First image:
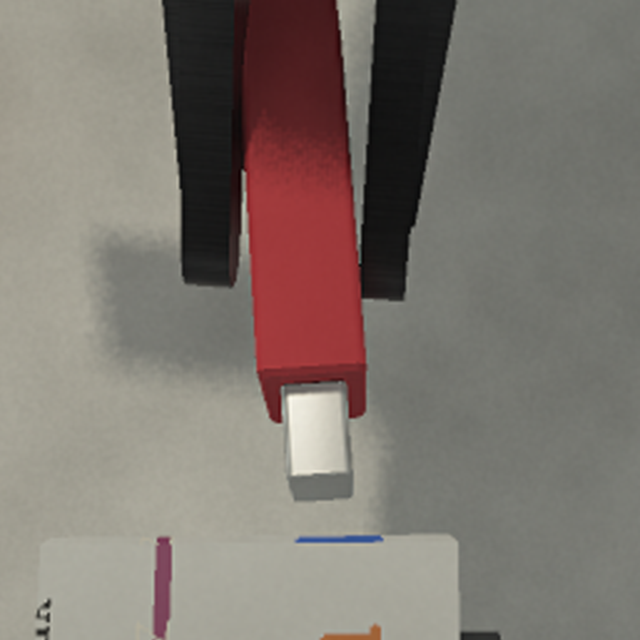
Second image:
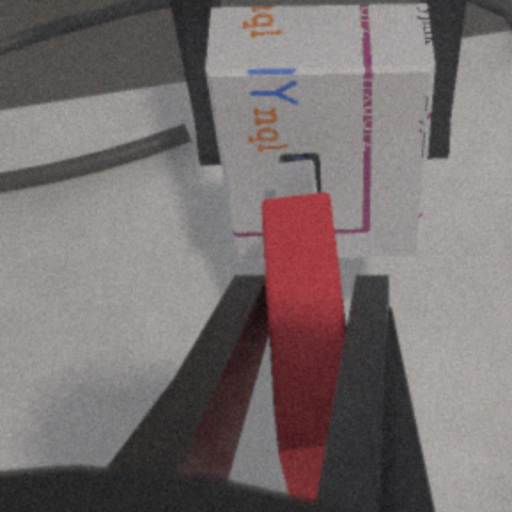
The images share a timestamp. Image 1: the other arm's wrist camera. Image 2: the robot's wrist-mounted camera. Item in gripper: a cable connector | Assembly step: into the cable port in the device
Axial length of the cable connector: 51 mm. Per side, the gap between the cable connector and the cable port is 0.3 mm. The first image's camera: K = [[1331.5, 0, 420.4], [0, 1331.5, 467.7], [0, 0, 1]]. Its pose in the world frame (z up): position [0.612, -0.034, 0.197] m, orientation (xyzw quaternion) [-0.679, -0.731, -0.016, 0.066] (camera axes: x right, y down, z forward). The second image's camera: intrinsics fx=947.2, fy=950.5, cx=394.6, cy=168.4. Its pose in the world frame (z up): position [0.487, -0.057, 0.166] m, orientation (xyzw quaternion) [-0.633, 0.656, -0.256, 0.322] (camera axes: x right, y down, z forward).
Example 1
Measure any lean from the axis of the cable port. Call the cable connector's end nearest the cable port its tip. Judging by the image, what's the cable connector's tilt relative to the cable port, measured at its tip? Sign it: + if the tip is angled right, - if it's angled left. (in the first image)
4.4°
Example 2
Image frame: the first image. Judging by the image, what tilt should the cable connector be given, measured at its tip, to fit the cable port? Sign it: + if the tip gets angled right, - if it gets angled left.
-4.4°
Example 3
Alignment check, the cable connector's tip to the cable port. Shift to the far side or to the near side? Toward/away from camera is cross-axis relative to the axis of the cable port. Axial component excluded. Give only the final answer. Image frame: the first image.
Far side
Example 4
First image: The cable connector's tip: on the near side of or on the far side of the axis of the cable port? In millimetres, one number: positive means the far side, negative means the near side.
-7.5
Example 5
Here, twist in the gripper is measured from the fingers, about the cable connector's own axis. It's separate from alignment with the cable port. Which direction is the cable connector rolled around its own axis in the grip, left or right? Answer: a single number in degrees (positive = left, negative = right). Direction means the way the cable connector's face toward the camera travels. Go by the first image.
-0.1
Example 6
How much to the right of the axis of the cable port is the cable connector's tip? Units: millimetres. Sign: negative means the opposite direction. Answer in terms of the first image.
-0.2
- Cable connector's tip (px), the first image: (321, 489)
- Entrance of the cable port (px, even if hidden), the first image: (323, 574)
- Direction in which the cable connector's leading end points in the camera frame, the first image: [0.08, 0.98, -0.19]
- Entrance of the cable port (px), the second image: (301, 180)
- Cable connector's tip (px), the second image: (297, 188)
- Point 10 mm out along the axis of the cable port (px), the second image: (301, 224)
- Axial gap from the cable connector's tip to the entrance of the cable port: 8.0 mm
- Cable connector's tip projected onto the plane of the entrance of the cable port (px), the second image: (297, 153)
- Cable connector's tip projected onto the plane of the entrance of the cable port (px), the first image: (320, 565)
